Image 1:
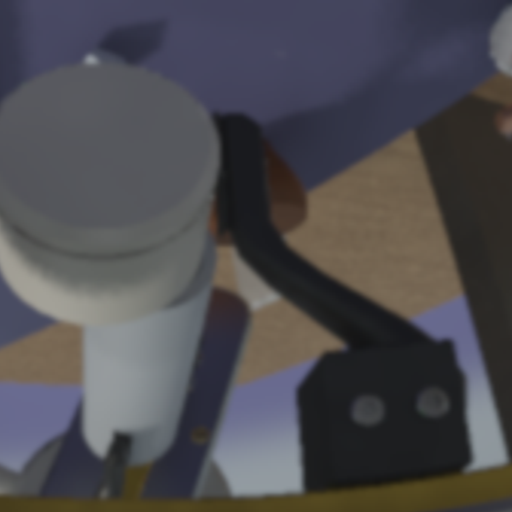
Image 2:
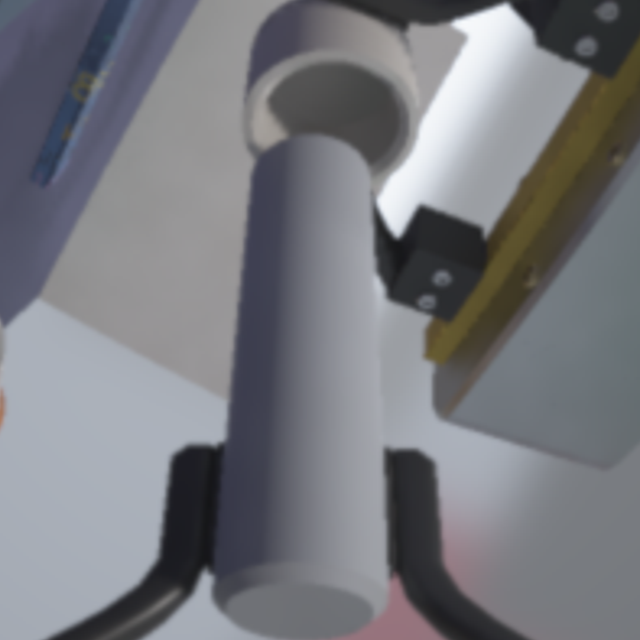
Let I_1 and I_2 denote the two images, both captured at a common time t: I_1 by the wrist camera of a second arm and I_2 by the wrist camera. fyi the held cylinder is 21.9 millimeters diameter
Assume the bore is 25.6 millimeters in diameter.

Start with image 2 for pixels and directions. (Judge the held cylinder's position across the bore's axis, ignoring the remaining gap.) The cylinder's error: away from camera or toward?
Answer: Away from the camera.
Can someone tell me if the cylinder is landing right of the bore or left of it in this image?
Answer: It's landing left of it.
